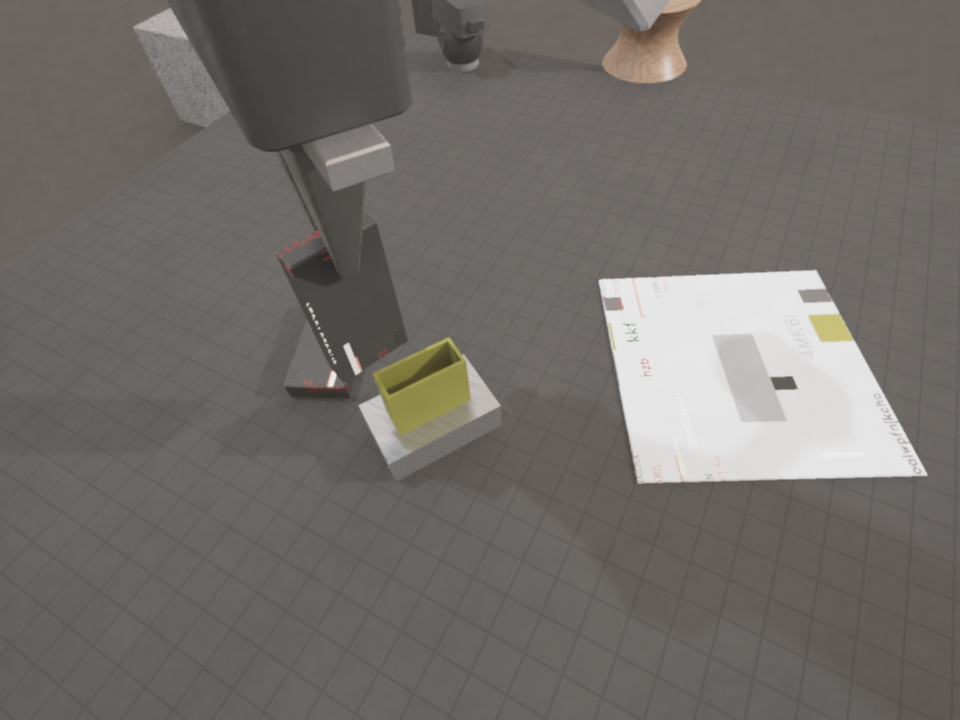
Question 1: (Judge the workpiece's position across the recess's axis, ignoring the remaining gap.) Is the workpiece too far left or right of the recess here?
left
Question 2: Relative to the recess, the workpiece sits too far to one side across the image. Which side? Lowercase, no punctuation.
left
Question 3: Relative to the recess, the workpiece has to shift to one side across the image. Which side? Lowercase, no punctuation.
right
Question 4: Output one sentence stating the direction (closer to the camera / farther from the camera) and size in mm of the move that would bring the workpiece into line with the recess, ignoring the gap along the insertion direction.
Move it 6 mm closer to the camera.
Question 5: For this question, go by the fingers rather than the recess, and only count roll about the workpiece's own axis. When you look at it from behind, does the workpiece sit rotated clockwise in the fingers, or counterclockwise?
counterclockwise
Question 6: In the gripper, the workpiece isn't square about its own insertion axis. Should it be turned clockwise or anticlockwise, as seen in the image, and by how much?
clockwise, 10°
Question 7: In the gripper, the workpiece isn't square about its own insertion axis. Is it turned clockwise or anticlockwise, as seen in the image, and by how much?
anticlockwise, 10°
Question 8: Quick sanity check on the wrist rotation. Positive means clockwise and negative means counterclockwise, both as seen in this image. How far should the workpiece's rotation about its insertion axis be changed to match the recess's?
10°
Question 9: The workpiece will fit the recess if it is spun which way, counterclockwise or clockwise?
clockwise
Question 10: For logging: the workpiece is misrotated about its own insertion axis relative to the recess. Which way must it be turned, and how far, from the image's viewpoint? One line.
clockwise 10 degrees
